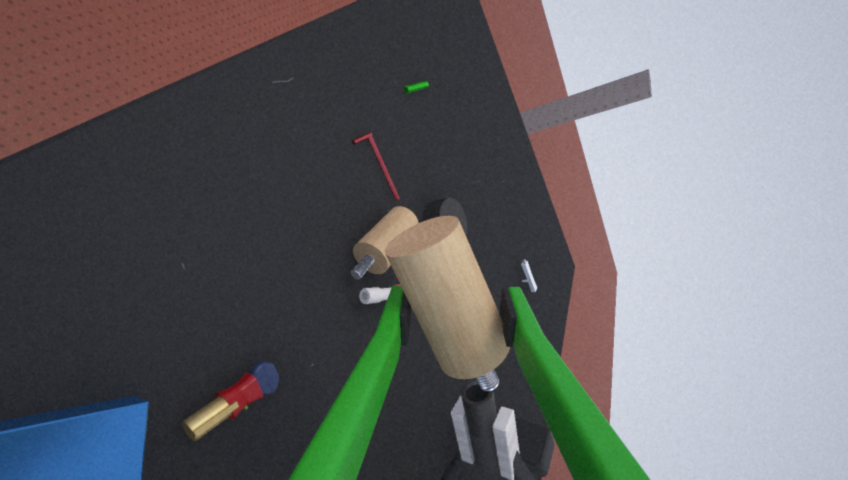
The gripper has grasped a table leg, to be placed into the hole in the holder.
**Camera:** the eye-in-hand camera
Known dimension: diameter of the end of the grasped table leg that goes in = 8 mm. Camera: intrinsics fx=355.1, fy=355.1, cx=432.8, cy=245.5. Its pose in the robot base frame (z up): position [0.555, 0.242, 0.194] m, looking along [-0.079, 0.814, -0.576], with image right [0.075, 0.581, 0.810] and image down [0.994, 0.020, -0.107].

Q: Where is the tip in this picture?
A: (489, 383)

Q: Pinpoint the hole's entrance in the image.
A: (476, 391)

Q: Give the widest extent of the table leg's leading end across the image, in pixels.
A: 19 px

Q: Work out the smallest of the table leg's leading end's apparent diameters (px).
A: 15 px

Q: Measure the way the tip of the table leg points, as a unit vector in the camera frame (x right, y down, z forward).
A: [0.38, 0.85, 0.36]

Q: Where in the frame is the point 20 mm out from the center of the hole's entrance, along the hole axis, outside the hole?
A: (469, 352)

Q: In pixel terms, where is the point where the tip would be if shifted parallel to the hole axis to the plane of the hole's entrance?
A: (491, 392)

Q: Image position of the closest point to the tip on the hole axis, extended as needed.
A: (475, 382)

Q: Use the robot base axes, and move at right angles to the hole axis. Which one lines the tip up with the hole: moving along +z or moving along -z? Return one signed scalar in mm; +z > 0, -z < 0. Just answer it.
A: -5.6

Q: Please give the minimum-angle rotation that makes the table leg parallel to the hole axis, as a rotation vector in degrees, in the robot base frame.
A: [-6, 9, -5]

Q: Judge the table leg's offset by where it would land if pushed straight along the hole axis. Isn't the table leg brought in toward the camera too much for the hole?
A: Yes

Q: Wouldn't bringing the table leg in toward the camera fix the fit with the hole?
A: No

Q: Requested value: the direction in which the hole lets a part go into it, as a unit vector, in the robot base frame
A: [0.88, 0.45, -0.17]

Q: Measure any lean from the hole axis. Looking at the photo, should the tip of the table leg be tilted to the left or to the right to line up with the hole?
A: To the left.

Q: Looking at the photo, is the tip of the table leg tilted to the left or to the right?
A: To the right.
